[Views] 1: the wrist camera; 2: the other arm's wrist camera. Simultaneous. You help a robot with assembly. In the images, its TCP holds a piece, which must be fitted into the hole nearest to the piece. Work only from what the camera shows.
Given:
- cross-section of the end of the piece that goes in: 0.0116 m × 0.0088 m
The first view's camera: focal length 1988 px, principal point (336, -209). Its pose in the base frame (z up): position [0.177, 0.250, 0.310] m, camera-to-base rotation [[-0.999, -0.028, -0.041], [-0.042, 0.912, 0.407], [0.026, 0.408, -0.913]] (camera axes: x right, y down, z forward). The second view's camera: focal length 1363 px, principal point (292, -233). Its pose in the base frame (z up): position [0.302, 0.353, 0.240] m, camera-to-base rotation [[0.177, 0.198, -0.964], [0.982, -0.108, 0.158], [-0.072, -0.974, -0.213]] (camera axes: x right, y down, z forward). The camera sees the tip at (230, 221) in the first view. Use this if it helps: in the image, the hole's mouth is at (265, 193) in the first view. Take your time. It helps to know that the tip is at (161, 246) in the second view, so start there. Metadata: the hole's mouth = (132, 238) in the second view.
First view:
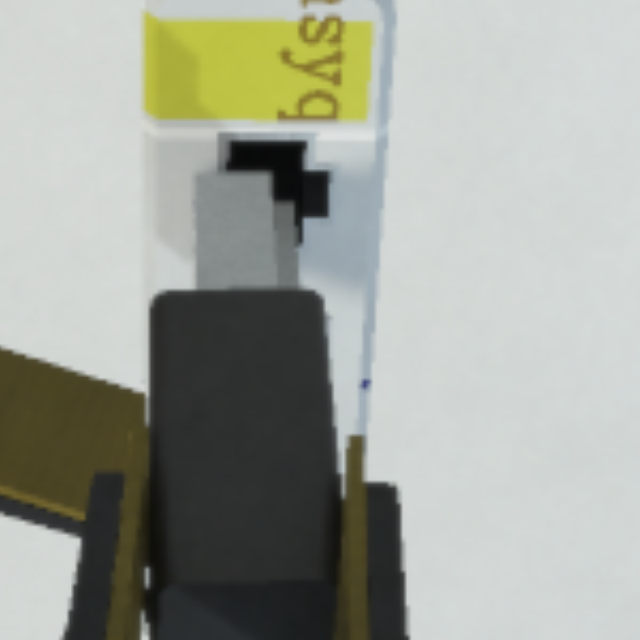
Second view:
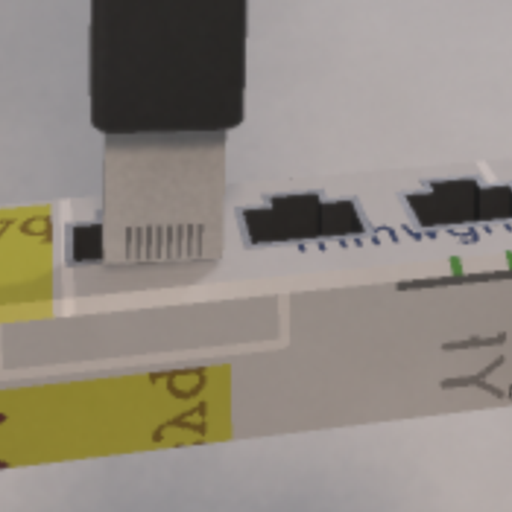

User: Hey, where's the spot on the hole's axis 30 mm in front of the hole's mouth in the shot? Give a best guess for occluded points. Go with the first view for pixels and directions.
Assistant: (266, 454)
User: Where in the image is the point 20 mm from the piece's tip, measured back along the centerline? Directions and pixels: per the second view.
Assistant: (165, 56)
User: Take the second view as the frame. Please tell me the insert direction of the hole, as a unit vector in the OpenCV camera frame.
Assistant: [0.00, 0.98, 0.19]
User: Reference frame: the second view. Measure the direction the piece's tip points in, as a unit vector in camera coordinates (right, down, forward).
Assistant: [-0.03, 0.99, 0.14]
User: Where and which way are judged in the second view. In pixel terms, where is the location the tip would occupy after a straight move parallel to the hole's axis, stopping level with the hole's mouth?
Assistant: (161, 251)
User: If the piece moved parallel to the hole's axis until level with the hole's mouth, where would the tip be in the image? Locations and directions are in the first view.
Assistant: (230, 217)
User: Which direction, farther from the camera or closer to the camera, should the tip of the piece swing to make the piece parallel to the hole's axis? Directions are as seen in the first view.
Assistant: Farther
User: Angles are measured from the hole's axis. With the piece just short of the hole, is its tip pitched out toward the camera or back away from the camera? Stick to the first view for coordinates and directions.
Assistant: Out toward the camera
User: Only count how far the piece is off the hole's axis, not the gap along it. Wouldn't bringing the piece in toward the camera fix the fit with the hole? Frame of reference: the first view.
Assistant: Yes
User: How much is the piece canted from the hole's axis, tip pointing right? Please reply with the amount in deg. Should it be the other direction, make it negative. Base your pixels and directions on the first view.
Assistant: -2.3
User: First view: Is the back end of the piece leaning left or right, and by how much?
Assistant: Right, 2.3°
